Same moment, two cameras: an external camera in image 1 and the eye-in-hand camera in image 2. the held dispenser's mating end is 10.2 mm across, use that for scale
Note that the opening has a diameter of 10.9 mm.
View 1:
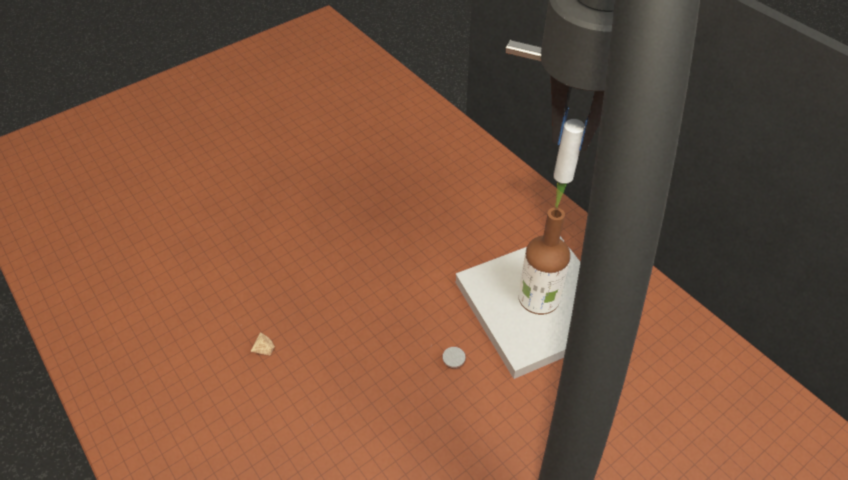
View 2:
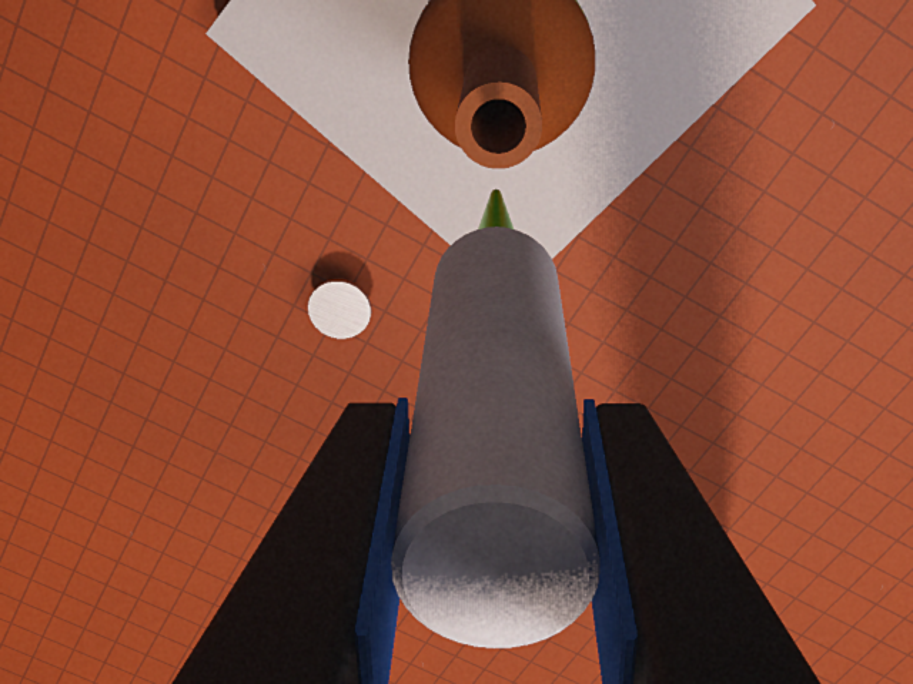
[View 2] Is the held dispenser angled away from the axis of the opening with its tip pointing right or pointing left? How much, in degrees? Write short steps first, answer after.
Tip at [496, 194]
50 mm back along its center line: [495, 308]
If it were straight, that would be at [490, 308]
The difference has a component of 5.3 px right
At about 7.38 px/mm, that's 5.3 / 7.38 = 0.7 mm
Its back end leans asin(0.7 / 50) = 1° that way, so its tip points left
=> left, 1°
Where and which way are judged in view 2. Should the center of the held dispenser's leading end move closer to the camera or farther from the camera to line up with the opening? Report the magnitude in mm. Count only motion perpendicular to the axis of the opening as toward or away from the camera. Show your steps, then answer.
View 2: tip at [496, 194], opening at [498, 126]
View 1: tip at [556, 206], opening at [556, 213]
Let g be the gap along the axis, d the offset away from view 2's camera, and s the offset to the right in view 2
s ≈ 0.2 mm
In view 2 it looks 12.1 mm out along the axis: 0.24 g + 0.97 d = 12.1
In view 1 it looks 6.8 mm out along the axis: 0.68 g - 0.72 d - 0.12 s = 6.8
Solving: g = 18.4 mm, d = 7.9 mm
=> closer, 7.9 mm
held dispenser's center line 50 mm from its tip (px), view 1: [564, 170]
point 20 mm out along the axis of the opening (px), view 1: [559, 200]
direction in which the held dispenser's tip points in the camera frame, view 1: [0.00, 0.63, 0.77]
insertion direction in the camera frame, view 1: [0.01, 0.64, 0.77]
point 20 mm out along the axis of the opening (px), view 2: [497, 154]
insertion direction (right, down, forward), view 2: [0.05, -0.45, 0.89]
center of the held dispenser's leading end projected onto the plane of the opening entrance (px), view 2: [497, 166]
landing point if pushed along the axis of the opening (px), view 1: [553, 219]
